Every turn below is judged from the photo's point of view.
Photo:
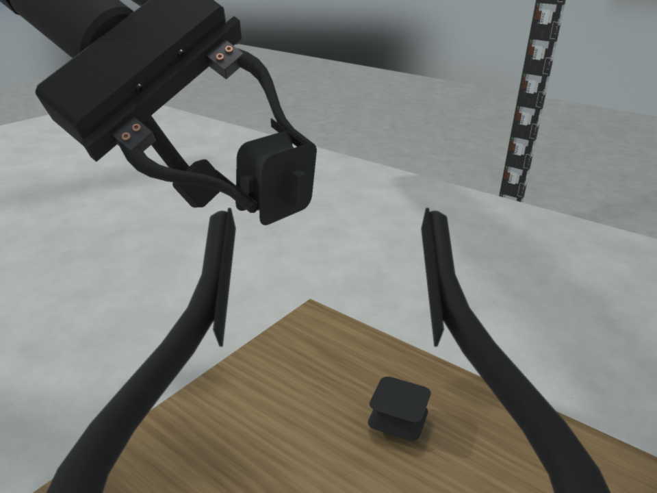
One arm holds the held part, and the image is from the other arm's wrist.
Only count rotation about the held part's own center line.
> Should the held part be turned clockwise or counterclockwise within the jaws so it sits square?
Counterclockwise
